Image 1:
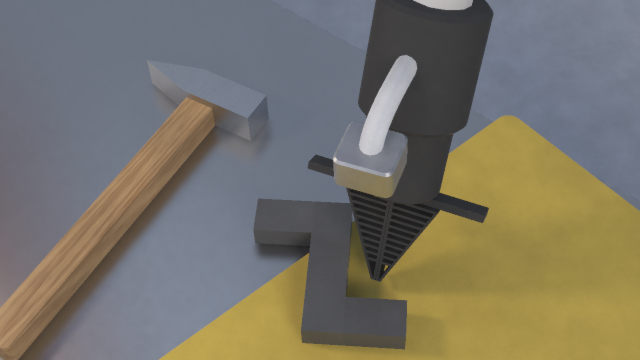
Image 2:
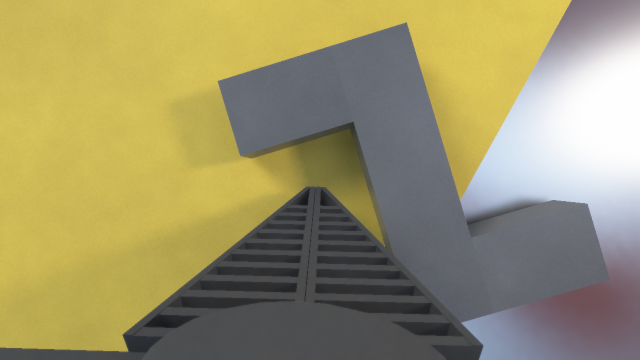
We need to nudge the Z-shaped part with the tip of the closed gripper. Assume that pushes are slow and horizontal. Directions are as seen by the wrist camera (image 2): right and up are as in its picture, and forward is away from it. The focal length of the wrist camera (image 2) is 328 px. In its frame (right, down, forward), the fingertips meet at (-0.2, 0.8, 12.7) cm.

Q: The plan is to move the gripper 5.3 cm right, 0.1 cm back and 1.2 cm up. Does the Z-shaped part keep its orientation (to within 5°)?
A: Yes

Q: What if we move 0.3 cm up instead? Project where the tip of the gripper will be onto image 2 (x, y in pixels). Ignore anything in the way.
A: (315, 192)

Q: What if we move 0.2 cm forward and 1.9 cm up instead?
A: (315, 152)
